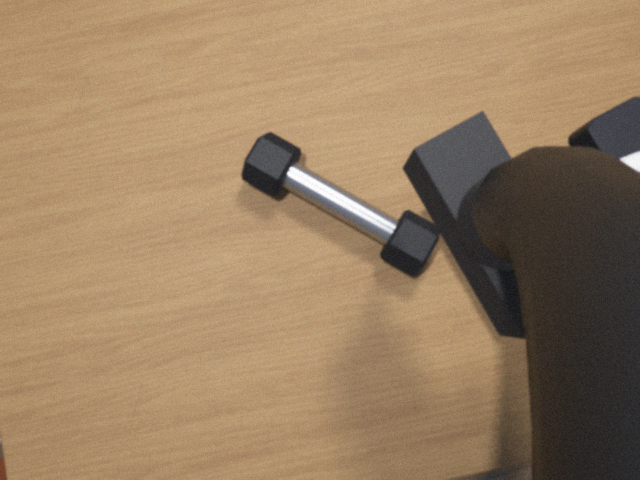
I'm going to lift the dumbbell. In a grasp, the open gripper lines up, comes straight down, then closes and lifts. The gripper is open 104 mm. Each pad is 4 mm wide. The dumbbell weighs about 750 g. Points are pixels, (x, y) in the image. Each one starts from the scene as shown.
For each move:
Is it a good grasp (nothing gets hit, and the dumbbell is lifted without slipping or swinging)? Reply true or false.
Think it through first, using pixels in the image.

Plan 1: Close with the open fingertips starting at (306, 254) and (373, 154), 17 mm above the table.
Way in: clear.
The fingers overlap it by 16 mm from their tips.
Width at the pads: 23 mm
Once gripped, the pads press on it head-on.
Weight: about 750 g
Center of mass: (340, 203), 1 mm horizontally from the middle of where it's gripped
The pads can hold that.
Answer: true

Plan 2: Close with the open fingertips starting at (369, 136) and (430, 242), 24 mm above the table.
Way in: a finger hits the dumbbell at (432, 241).
Answer: false

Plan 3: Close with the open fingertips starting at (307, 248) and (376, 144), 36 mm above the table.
Way in: clear.
Between the pads: nothing. They close 3 mm short of it.
Answer: false
